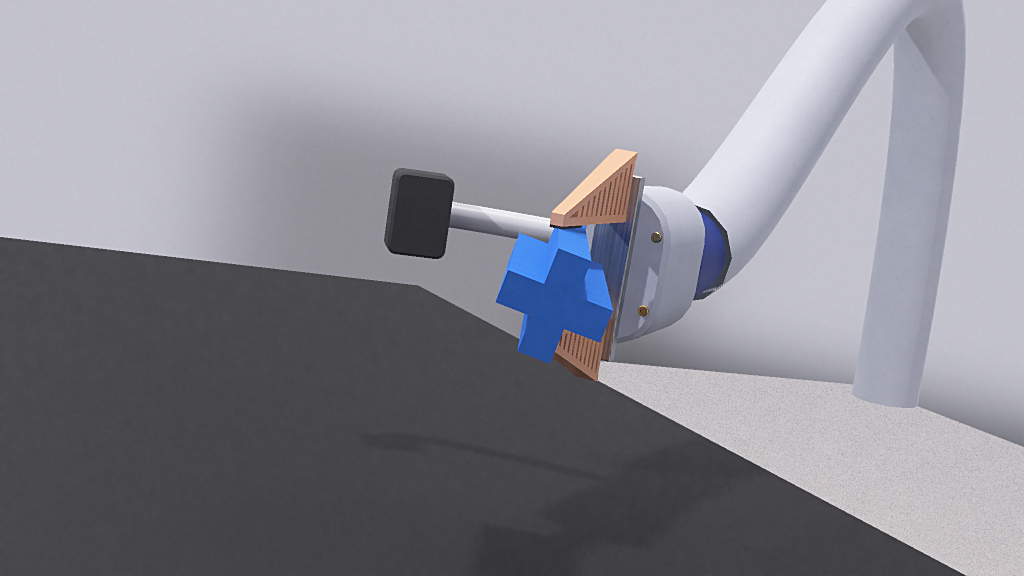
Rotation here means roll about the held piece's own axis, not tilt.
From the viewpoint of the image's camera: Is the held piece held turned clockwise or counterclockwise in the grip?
Clockwise

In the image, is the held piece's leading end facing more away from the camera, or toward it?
Toward

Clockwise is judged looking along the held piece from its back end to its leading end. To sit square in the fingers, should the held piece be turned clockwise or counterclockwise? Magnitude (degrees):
12° clockwise

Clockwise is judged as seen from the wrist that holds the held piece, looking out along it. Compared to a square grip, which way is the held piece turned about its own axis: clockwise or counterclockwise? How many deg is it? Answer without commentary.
12° counterclockwise
